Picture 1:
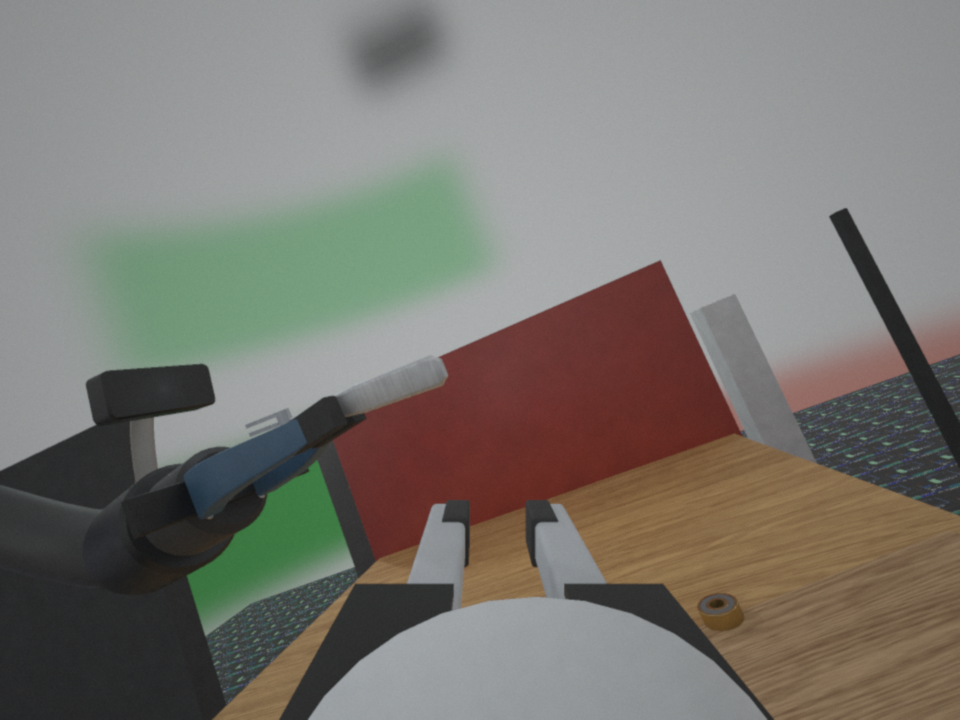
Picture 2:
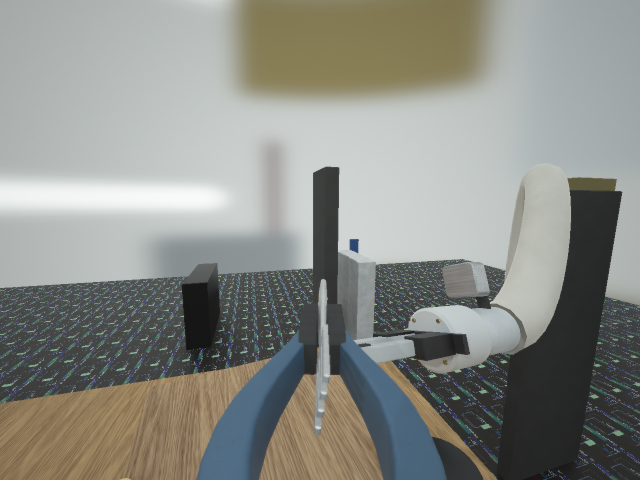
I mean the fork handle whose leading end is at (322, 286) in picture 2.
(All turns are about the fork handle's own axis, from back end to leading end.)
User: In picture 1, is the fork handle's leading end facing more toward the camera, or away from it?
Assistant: toward
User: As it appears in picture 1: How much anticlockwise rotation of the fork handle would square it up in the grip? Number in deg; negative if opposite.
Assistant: -9
